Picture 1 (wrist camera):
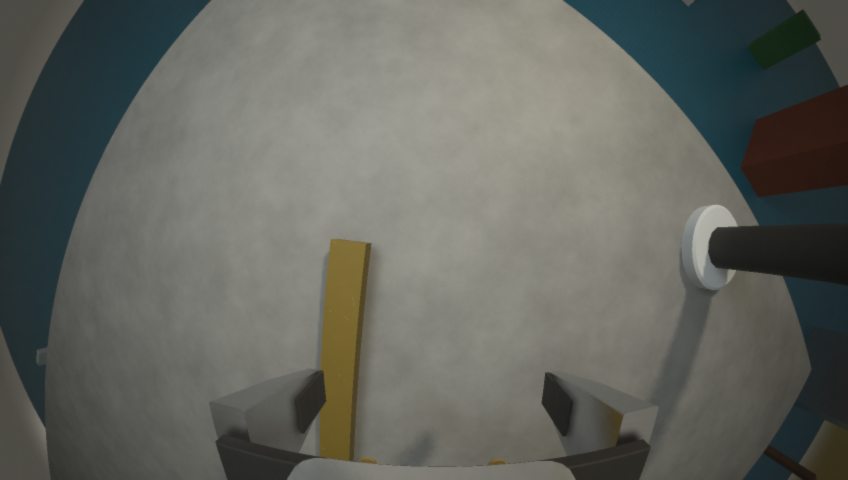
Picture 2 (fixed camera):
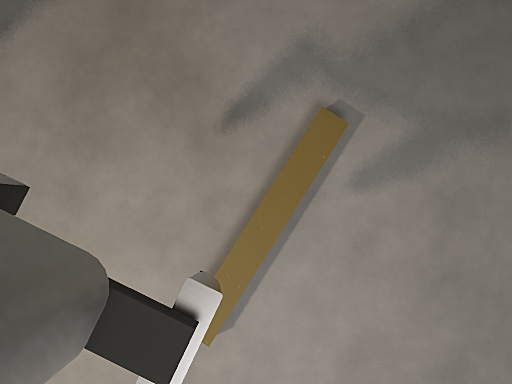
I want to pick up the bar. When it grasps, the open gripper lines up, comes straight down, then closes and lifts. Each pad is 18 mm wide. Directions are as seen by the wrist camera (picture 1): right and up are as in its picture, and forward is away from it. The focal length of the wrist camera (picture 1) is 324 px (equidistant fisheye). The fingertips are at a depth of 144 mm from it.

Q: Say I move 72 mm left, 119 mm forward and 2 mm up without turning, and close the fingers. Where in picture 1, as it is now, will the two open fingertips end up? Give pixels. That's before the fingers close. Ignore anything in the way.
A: (287, 320) and (408, 326)

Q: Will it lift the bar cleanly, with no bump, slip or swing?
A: Yes.
